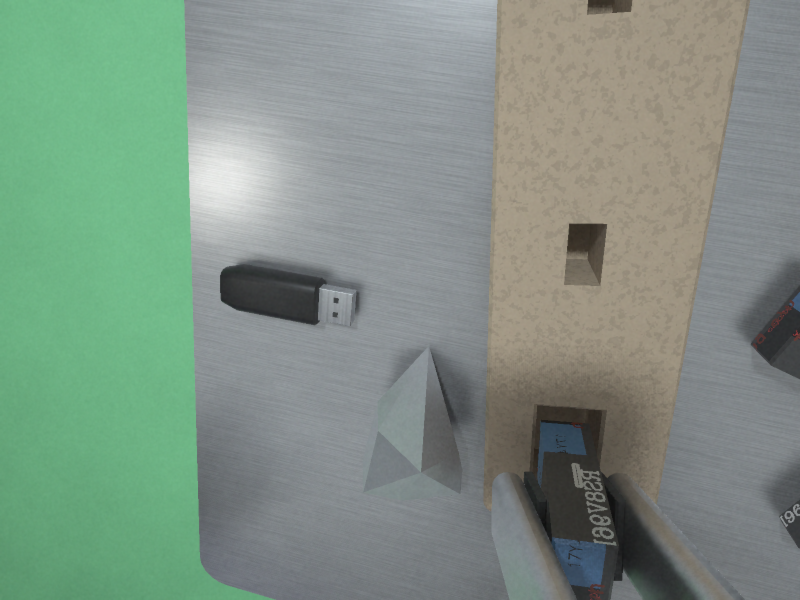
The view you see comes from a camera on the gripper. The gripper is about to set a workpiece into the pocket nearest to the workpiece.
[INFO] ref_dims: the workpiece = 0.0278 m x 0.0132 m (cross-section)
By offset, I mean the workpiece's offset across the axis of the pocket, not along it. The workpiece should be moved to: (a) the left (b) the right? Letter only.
b
